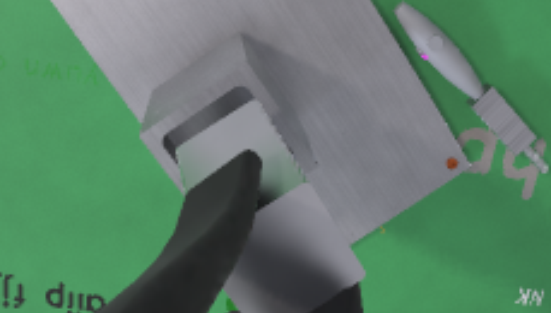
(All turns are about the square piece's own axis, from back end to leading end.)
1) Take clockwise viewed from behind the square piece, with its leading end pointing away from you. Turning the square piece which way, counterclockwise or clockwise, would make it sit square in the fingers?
counterclockwise
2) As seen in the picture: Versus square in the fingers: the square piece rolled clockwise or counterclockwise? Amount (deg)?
clockwise, 7°
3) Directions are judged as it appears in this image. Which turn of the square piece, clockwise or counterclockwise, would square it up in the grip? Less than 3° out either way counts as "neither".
counterclockwise
